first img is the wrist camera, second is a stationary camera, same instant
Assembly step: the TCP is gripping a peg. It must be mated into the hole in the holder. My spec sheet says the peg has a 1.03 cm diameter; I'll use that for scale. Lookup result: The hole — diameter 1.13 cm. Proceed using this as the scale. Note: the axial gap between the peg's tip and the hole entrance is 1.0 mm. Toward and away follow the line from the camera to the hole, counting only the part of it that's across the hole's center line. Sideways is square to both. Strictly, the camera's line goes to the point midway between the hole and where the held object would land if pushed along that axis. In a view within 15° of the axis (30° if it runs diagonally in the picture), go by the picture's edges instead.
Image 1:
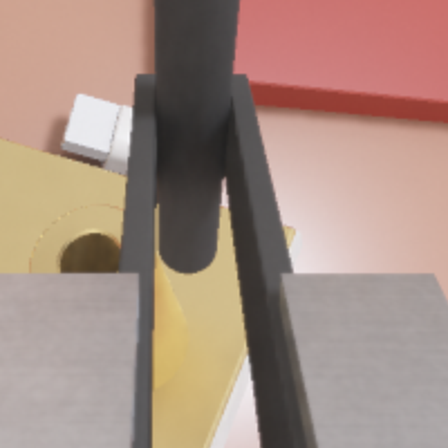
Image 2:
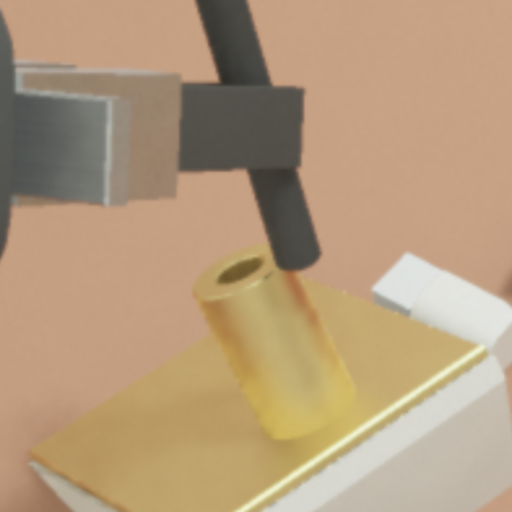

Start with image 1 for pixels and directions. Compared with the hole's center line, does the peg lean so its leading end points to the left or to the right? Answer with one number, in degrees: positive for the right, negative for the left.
-10
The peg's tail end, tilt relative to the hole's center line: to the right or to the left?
right
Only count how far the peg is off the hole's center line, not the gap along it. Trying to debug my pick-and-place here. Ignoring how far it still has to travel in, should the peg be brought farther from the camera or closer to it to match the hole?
Farther
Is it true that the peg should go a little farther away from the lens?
Yes
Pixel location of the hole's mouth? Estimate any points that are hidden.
[89, 259]
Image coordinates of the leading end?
[187, 249]
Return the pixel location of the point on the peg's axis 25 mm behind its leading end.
[190, 171]
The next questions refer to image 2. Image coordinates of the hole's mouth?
[239, 269]
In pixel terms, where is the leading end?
[299, 260]
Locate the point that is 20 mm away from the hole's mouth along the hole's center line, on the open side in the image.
[200, 191]
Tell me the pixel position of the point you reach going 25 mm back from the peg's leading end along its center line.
[269, 161]
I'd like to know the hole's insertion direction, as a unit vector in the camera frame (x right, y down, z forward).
[0.34, 0.82, 0.45]
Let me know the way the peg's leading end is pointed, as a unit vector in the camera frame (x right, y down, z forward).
[0.17, 0.82, 0.55]
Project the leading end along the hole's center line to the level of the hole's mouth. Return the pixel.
[301, 264]
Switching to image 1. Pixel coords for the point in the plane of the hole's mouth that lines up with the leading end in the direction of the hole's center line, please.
[188, 251]
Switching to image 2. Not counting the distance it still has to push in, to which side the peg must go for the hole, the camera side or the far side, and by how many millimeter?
To the far side, 13.1 mm.
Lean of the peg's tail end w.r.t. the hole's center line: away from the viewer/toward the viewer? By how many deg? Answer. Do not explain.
8° toward
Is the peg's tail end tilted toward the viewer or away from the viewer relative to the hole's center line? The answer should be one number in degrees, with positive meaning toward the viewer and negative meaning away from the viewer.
8
